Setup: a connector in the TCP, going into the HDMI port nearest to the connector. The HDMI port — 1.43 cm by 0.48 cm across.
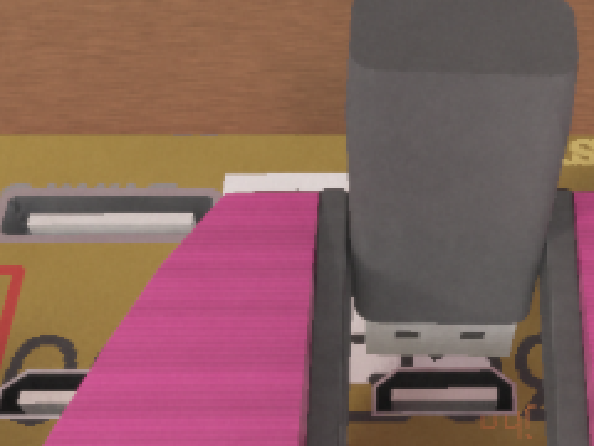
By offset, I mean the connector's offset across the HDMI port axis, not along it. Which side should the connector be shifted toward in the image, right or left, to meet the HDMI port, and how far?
Right, 0.7 mm

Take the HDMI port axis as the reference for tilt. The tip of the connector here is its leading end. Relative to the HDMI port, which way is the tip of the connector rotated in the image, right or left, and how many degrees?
Left, 2 degrees

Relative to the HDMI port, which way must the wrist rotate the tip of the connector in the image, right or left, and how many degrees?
Right, 2 degrees

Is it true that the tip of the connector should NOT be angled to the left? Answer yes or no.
yes

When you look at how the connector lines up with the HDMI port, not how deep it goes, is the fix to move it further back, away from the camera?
No
